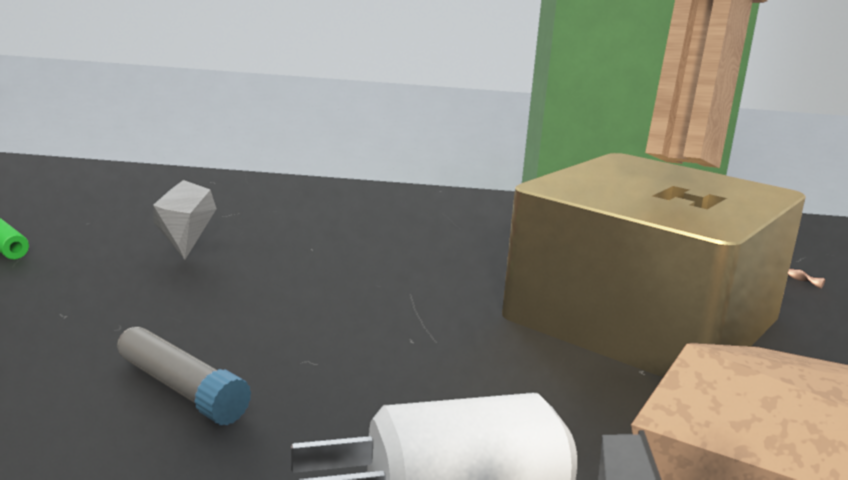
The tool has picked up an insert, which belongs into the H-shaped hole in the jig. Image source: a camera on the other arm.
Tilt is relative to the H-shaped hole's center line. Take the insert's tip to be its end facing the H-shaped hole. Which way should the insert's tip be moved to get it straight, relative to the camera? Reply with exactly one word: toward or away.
away
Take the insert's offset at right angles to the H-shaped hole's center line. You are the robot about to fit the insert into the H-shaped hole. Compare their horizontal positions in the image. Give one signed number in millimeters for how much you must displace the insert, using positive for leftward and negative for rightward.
-4 mm
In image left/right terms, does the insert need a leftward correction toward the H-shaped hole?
No
